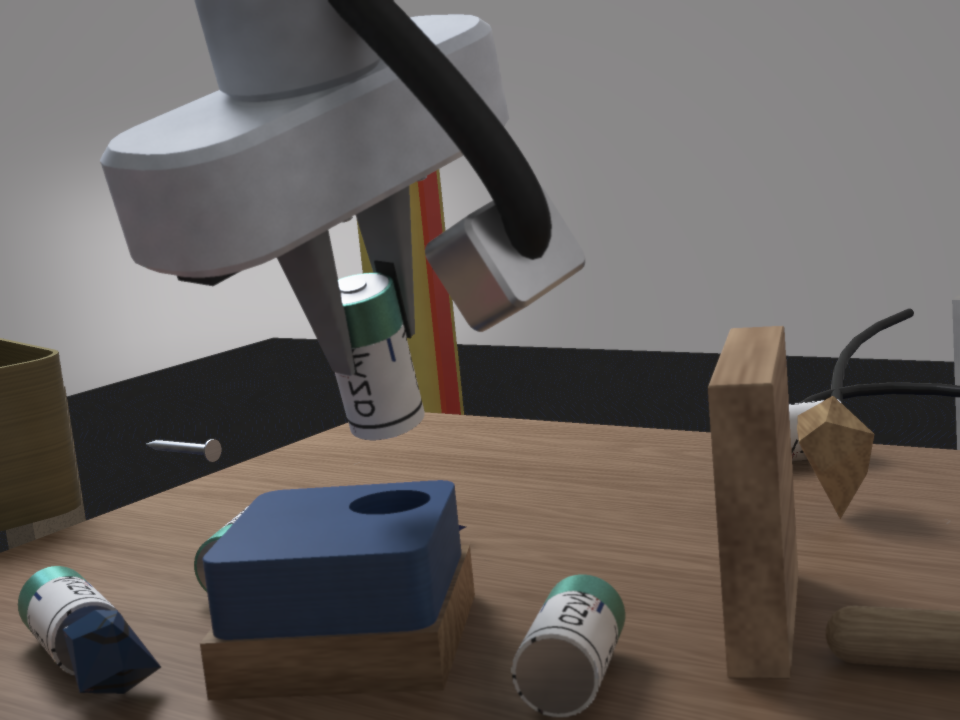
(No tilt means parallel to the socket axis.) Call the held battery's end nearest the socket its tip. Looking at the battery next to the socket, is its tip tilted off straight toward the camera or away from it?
Its tip is tilted off away from the camera.

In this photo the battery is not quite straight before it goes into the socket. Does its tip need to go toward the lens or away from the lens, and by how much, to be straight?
Toward the lens, 13.3°

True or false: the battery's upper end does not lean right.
true

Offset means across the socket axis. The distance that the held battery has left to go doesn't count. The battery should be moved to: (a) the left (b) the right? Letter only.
a
